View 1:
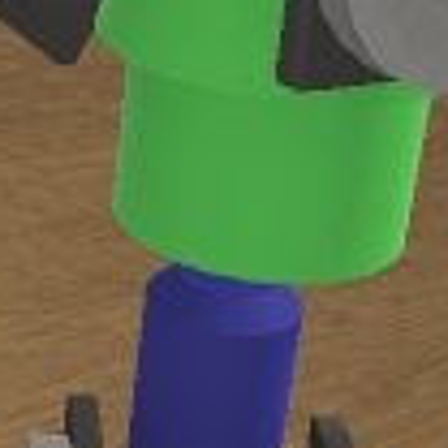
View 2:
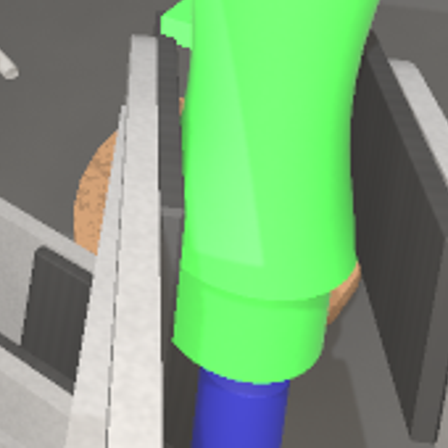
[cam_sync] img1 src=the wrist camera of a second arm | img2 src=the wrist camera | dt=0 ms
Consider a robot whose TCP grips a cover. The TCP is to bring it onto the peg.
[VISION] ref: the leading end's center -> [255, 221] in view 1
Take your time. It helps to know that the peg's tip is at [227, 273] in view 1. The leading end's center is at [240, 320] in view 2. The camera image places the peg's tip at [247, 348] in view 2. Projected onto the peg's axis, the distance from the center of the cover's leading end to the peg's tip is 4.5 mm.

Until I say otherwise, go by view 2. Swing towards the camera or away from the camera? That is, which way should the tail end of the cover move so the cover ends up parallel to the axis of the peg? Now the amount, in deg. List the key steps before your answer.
Leading end at [240, 320]
30 mm back along its center line: [267, 99]
If it were straight, that would be at [267, 99]
The difference has a component of 0.0 px away from the camera
At about 4.38 px/mm, that's 0.0 / 4.38 = 0.0 mm
Its tail end leans asin(0.0 / 30) = 0° that way
Final answer: 0°
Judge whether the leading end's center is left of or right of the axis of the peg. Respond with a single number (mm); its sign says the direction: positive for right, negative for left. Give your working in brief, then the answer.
Leading end at [240, 320], peg at [247, 348]
Gap along the axis ≈ 4.5 mm
Pushed straight on, it lands at [237, 351]
Its miss has a component of 10.0 px left
Scale that way ≈ 8.48 px/mm
Offset = 10.0 / 8.48 = 1.2 mm
Final answer: -1.2
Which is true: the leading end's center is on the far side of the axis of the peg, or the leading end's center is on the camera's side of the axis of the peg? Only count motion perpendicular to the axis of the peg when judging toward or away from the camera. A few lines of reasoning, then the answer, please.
View 2: leading end at [240, 320], peg at [247, 348]
View 1: leading end at [255, 221], peg at [227, 273]
Let g be the gap along the axis, d the offset away from view 2's camera, and s the offset to the right in view 2
s ≈ -1.2 mm
In view 2 it looks 2.8 mm out along the axis: 0.75 g + 0.66 d = 2.8
In view 1 it looks 3.8 mm out along the axis: 0.9 g - 0.2 d + 0.39 s = 3.8
Solving: g = 4.5 mm, d = -0.9 mm
Final answer: camera's side
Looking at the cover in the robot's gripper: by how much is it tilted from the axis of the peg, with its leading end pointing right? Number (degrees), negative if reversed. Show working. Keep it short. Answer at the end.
Leading end at [240, 320]
30 mm back along its center line: [267, 99]
If it were straight, that would be at [267, 99]
The difference has a component of 0.0 px right
At about 9.08 px/mm, that's 0.0 / 9.08 = 0.0 mm
Its tail end leans asin(0.0 / 30) = 0° that way
Final answer: 0
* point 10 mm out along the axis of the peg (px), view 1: [245, 141]
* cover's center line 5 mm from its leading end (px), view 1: [264, 154]
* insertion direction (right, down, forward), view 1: [-0.03, 0.93, 0.37]
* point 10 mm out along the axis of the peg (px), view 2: [256, 279]
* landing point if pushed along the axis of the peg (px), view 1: [247, 279]
